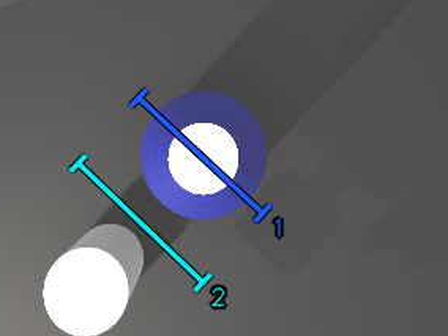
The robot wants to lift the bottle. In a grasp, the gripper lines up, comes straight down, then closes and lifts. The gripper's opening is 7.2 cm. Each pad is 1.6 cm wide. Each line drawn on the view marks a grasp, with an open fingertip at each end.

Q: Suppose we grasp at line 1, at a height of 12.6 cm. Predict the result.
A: It's held firmly, and lifts cleanly.
